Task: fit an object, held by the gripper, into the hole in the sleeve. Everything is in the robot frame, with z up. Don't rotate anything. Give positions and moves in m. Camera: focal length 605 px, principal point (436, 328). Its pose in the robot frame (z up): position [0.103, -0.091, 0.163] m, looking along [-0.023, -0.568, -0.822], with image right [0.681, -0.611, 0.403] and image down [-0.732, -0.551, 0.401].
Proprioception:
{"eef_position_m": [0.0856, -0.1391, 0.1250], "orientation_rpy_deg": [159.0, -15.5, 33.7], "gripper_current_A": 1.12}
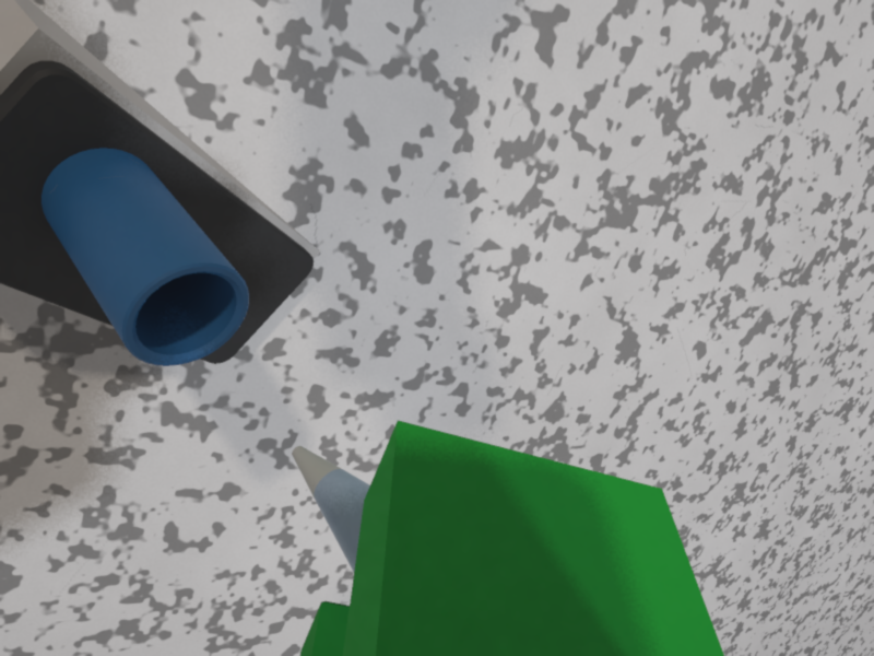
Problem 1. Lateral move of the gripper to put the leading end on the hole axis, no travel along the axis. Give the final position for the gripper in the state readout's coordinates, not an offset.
[0.0818, -0.1456, 0.1217]

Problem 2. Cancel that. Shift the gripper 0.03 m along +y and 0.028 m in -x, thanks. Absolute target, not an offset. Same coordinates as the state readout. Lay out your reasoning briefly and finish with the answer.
Now at [0.0856, -0.1391, 0.1250]
Move by [-0.0280, 0.0300, 0.0000]
x: 0.0856 - 0.0280 = 0.0576
y: -0.1391 + 0.0300 = -0.1091
z: 0.1250 + 0.0000 = 0.1250
=> [0.0576, -0.1091, 0.1250]

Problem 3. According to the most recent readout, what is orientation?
[159.0, -15.5, 33.7]
